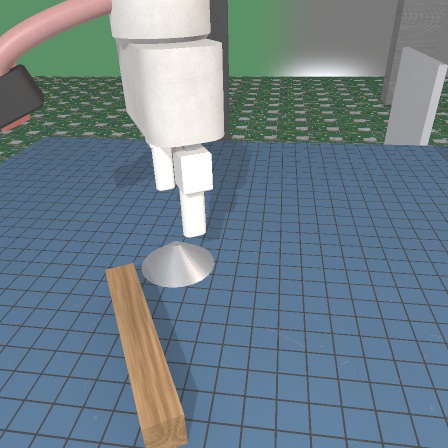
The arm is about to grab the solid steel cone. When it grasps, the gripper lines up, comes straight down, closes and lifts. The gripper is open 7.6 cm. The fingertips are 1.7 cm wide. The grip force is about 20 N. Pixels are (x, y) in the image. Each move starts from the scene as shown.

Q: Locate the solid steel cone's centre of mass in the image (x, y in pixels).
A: (177, 258)

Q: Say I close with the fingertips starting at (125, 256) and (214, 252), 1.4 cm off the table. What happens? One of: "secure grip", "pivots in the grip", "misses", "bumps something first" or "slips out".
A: slips out

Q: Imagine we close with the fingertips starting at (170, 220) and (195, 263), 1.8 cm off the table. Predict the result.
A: It slips out of the fingers as they lift.
